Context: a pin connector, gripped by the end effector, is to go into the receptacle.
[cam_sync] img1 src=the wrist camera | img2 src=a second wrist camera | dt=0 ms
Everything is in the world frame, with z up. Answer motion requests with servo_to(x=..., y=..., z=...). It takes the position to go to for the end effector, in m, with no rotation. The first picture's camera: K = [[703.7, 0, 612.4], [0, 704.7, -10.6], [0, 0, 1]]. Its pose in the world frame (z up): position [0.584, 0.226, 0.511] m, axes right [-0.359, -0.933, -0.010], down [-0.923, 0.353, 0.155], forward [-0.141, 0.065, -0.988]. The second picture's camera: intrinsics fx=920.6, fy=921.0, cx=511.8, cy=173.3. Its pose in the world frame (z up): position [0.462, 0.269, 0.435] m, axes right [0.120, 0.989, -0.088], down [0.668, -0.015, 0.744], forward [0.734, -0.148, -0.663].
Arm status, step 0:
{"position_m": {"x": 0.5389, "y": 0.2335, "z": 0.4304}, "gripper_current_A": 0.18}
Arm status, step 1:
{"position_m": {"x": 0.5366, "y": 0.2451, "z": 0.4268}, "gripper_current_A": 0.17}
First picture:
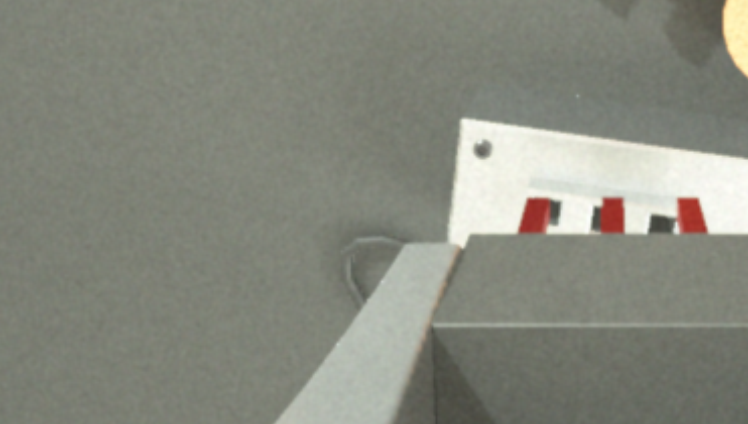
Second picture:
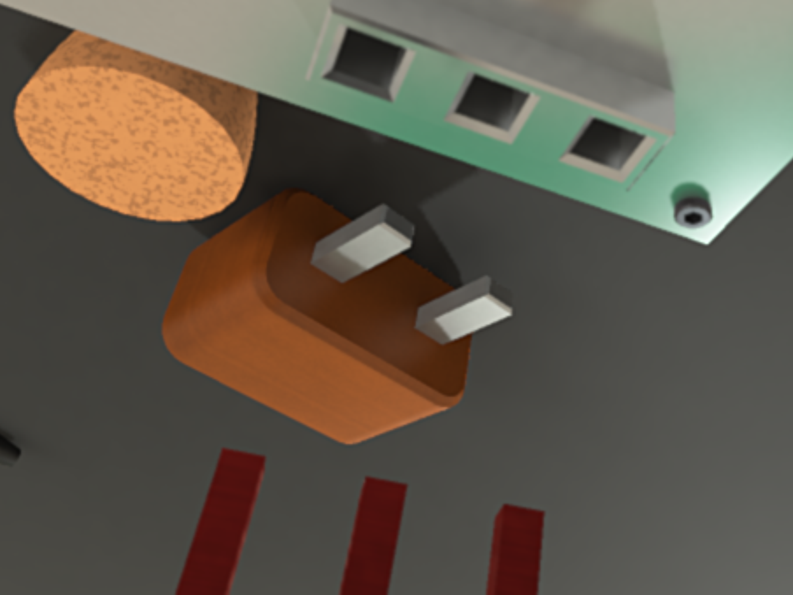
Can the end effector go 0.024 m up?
servo_to(x=0.5366, y=0.2451, z=0.4508)
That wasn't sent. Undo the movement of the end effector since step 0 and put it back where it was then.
servo_to(x=0.5389, y=0.2335, z=0.4304)
